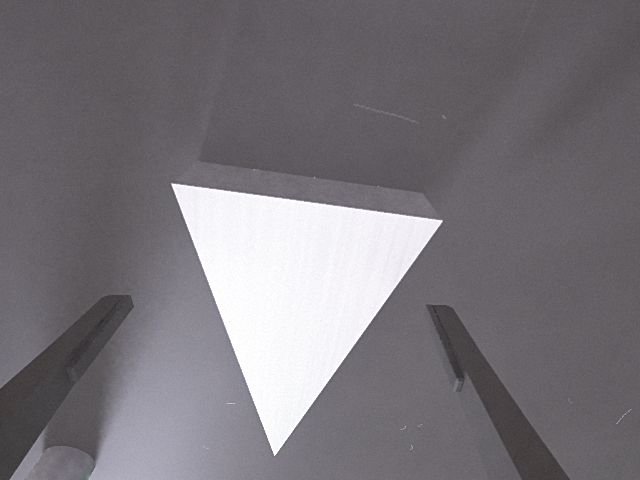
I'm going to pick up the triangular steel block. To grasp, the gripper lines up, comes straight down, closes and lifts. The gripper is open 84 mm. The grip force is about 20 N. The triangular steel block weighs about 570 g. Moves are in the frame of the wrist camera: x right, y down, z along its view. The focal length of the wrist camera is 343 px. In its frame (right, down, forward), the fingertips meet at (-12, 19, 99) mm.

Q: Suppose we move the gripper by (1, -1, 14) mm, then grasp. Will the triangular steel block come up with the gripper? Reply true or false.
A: true

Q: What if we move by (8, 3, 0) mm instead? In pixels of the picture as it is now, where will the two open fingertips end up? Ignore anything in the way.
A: (160, 311) and (451, 320)

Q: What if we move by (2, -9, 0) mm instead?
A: (141, 267) and (432, 277)

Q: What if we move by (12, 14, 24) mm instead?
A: (203, 326) and (438, 333)
